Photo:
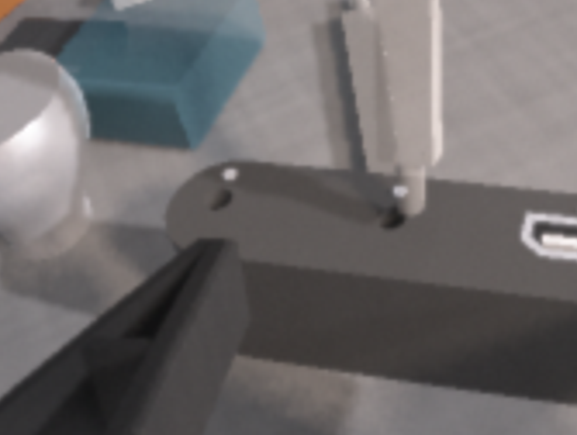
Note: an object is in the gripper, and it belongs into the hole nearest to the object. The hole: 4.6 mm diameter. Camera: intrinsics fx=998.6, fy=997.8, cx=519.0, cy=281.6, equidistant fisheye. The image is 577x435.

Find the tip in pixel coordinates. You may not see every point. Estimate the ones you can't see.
x=410, y=208

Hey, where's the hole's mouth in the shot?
x=390, y=217

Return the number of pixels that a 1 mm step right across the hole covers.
7.0

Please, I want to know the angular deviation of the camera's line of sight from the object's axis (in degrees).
59°

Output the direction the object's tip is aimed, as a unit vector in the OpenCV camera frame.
[-0.04, 0.81, 0.58]

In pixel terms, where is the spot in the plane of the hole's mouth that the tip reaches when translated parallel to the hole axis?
x=413, y=223

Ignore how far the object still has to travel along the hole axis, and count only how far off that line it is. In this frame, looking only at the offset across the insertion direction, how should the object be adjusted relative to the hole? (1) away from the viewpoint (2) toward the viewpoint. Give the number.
1

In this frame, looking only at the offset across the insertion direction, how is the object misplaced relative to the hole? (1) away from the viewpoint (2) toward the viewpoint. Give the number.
2

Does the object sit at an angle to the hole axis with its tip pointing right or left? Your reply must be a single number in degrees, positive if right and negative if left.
-8

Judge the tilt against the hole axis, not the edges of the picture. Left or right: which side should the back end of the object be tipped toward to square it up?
Left

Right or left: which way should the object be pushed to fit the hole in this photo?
It should be pushed to the left.

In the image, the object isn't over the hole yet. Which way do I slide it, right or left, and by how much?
Left, 3 mm

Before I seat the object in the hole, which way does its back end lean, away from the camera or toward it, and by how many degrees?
Away from the camera, by 14 degrees.
